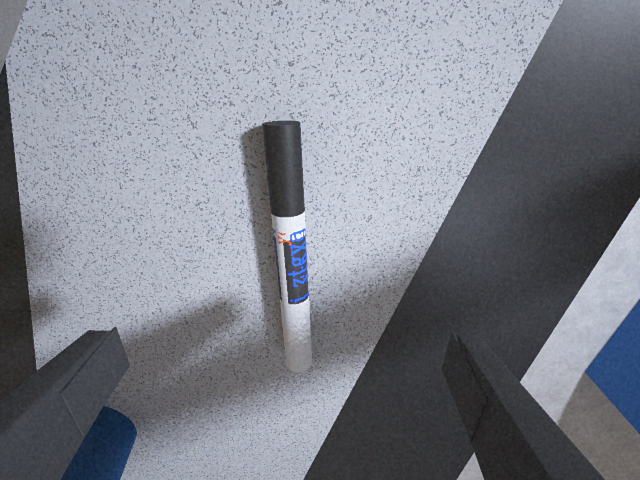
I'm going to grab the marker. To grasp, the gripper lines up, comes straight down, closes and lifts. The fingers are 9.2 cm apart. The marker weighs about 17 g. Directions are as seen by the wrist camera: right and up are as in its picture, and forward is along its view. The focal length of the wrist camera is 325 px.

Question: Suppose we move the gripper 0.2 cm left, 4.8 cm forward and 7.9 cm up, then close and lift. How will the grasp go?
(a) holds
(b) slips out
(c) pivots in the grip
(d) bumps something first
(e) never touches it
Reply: a

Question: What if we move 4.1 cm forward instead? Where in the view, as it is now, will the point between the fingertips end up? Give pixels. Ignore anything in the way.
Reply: (295, 315)
